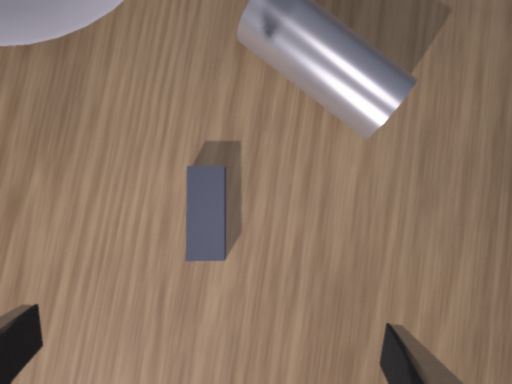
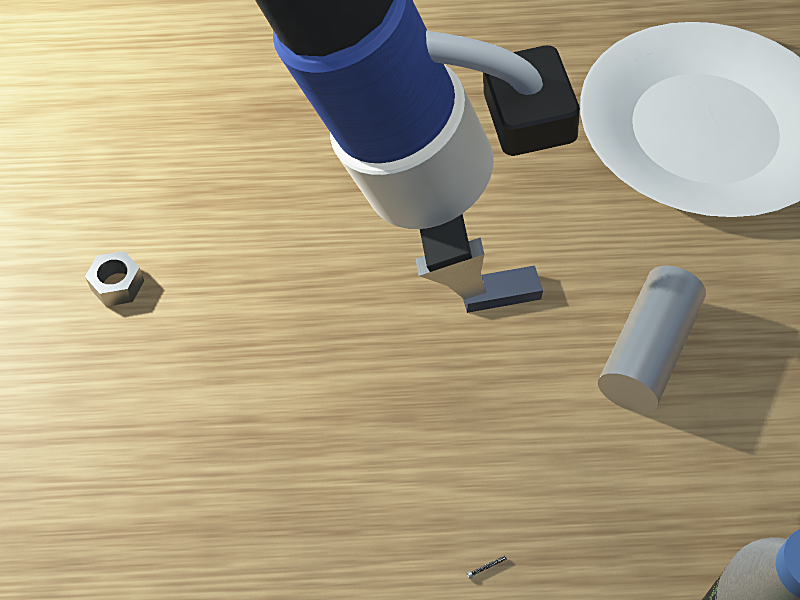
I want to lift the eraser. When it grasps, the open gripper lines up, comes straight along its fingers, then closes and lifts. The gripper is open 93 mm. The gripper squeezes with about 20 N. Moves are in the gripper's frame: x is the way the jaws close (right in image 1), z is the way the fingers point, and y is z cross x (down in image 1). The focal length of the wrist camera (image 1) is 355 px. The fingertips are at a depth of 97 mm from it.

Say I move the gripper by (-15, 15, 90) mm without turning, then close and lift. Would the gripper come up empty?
Yes

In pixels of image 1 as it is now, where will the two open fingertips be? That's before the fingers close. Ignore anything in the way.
(117, 242) and (293, 251)
